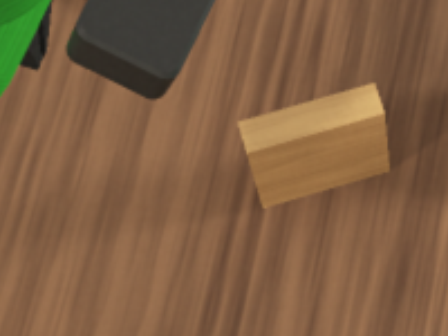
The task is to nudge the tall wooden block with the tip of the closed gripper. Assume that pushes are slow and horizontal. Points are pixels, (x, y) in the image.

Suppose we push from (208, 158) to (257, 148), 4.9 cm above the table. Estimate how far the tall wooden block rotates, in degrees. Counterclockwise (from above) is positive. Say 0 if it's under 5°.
0
